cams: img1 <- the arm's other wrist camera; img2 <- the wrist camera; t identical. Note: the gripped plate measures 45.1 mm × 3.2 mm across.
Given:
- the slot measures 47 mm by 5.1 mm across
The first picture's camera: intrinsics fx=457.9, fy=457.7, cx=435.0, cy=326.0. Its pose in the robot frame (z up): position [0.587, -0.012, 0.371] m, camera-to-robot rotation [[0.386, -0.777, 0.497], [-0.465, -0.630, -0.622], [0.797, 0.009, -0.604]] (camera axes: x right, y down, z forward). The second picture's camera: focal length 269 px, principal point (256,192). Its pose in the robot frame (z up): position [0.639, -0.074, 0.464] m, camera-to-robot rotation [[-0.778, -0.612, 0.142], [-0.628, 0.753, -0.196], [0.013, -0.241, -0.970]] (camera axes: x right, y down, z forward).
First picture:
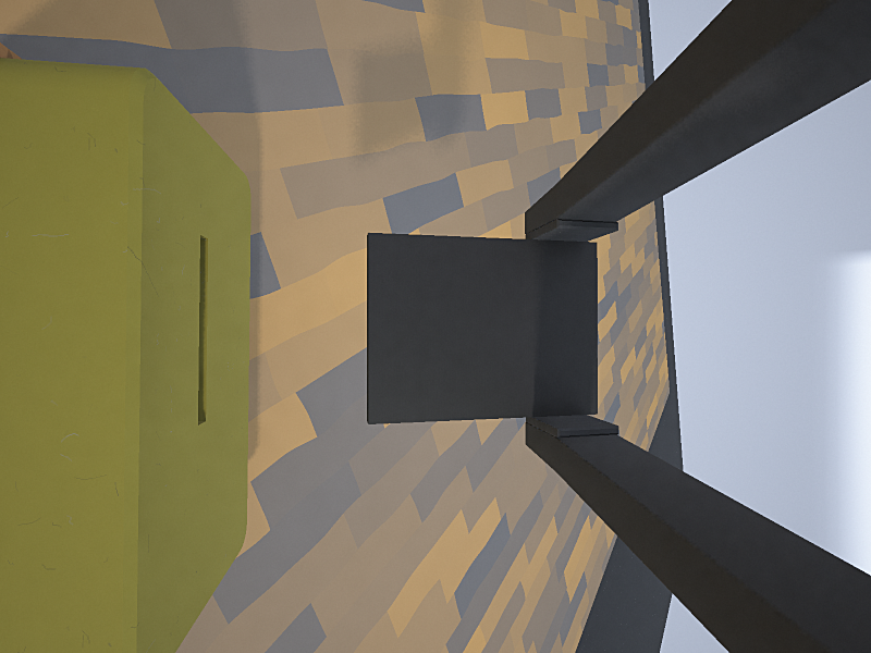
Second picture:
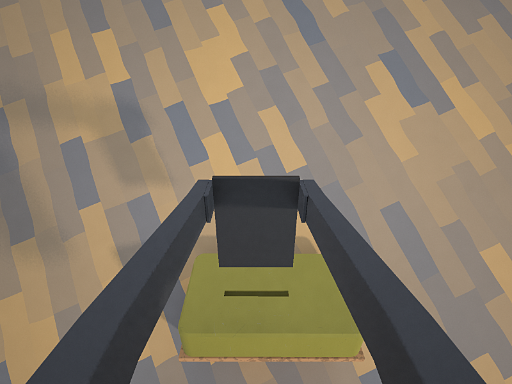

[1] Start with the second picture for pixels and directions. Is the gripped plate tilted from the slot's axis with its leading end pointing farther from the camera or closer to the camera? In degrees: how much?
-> Closer, 6°
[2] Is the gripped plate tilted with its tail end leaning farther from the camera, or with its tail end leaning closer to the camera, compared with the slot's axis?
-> Farther
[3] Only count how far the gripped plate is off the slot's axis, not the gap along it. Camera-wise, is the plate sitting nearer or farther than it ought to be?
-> nearer
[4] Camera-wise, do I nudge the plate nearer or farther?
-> farther
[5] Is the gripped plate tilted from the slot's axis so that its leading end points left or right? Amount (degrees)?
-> Right, 1°
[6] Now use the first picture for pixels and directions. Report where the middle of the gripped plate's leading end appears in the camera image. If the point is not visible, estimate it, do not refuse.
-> (367,328)
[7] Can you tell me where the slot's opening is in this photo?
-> (203,330)
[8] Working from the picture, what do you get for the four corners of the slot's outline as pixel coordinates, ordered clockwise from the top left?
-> (200,234), (208,238), (205,421), (197,425)
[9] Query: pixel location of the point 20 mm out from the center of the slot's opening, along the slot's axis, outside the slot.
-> (285,330)
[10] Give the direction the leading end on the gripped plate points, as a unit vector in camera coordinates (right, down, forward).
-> [-0.98, 0.00, -0.21]
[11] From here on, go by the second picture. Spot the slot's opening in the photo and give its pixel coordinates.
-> (256,293)
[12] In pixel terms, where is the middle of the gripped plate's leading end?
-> (255,265)
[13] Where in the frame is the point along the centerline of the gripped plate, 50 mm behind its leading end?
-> (255,193)
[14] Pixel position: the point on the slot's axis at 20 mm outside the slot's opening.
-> (256,274)
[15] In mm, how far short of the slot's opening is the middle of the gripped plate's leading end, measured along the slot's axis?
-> 41 mm
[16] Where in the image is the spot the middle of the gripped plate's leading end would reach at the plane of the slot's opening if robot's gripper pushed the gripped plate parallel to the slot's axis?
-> (255,307)
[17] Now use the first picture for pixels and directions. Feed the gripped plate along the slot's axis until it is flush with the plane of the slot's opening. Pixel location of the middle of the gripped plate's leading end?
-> (184,326)
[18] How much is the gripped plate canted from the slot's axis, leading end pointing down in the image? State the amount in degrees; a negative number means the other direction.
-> 1
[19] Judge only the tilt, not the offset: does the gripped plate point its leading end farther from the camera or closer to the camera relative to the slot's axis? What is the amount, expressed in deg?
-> Closer, 6°
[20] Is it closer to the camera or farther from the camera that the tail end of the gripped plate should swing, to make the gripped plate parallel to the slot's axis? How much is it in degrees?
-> Closer, 6°
